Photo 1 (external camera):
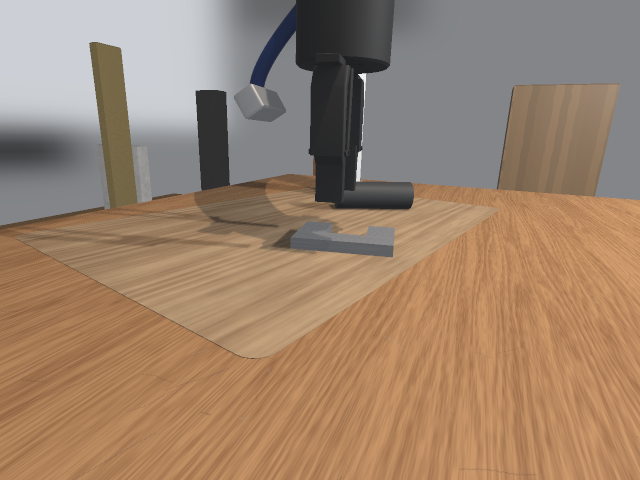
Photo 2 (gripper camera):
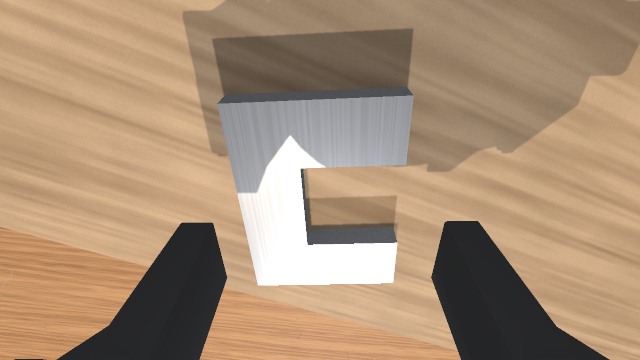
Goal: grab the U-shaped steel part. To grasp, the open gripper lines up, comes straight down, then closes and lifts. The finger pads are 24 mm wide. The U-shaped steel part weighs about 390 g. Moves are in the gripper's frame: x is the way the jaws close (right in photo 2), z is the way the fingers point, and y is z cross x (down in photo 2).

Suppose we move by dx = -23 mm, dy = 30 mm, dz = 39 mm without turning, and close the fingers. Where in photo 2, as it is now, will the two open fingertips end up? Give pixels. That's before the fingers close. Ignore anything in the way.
(208, 238) and (350, 237)

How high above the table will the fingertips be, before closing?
7 mm

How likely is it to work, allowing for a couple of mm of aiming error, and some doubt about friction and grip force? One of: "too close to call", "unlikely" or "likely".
unlikely

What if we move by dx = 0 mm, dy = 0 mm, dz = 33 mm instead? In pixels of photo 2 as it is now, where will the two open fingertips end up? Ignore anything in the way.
(244, 192) and (411, 190)

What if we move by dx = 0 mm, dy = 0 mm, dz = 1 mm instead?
(221, 250) and (436, 249)

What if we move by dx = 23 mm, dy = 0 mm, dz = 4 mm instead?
(296, 243) and (507, 242)

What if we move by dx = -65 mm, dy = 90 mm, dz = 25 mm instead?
(145, 341) and (269, 341)

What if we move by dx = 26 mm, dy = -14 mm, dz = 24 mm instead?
(306, 172) and (499, 170)

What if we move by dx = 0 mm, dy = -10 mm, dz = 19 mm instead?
(231, 191) and (426, 190)

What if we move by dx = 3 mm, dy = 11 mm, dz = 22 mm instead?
(250, 232) and (423, 231)
